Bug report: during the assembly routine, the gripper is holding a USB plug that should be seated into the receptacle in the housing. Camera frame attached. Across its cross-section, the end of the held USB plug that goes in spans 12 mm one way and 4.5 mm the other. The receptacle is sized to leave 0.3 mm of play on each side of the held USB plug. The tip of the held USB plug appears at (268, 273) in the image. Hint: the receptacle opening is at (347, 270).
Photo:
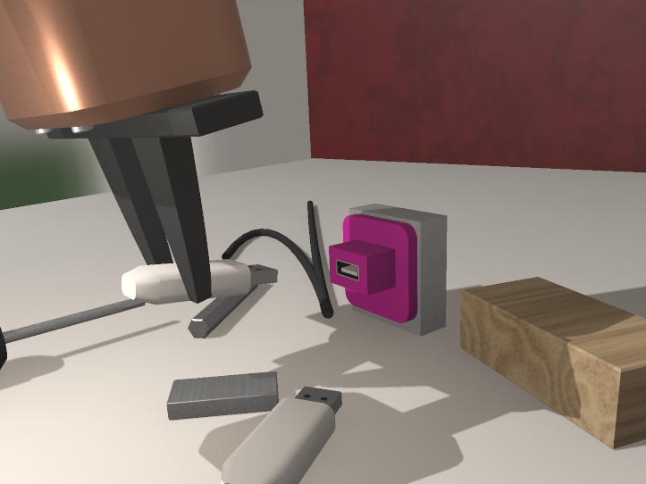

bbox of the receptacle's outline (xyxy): [336, 260, 358, 280]
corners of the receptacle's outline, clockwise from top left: (336, 260), (358, 266), (358, 280), (337, 273)
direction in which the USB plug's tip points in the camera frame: [0.78, -0.07, 0.63]
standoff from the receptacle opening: 34 mm
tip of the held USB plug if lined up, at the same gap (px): (271, 290)
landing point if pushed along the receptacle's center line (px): (344, 254)
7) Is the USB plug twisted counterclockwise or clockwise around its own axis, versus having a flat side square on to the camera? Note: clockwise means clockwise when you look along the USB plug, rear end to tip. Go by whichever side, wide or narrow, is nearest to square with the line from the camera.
clockwise
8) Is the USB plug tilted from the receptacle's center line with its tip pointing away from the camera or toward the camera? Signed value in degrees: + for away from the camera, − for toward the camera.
4.5
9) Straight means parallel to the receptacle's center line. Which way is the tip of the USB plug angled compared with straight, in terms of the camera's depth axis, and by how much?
Away from the camera, 4.5°
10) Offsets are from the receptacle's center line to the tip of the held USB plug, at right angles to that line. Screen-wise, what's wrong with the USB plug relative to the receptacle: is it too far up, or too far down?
It's too far up on the screen.
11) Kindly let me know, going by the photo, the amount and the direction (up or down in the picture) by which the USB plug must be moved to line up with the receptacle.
Down, 6 mm
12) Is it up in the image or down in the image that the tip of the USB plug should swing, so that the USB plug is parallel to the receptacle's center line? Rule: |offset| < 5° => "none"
up
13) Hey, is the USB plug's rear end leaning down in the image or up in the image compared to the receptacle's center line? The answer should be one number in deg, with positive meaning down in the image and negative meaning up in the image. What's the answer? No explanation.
-7.0
